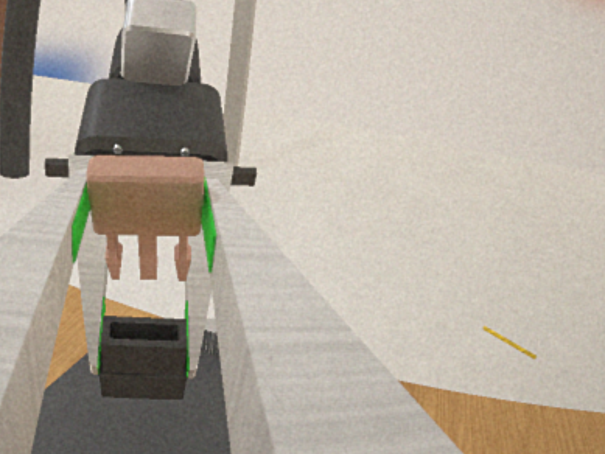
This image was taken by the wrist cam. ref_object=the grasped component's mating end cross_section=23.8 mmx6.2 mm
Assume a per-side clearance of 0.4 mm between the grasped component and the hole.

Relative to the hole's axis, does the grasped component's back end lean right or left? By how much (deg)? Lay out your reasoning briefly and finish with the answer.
Tip at (149, 272)
30 mm back along its center line: (146, 198)
If it were straight, that would be at (152, 197)
The difference has a component of 6.3 px left
At about 4.03 px/mm, that's 6.3 / 4.03 = 1.6 mm
Its back end leans asin(1.6 / 30) = 3° that way, so its tip points right
Answer: Left, 3°
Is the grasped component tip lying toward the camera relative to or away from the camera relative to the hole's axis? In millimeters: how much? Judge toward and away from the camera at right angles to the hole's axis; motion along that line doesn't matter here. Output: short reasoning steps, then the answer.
Tip at (149, 272), hole at (144, 331)
Gap along the axis ≈ 39.1 mm
Pushed straight in, it lands at (146, 341)
Its miss has a component of 9.4 px toward the camera
Scale that way ≈ 2.41 px/mm
Offset = 9.4 / 2.41 = 3.9 mm
Answer: Toward, 3.9 mm
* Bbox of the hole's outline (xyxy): [108, 321, 179, 341]
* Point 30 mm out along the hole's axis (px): (146, 280)
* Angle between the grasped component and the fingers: 71°
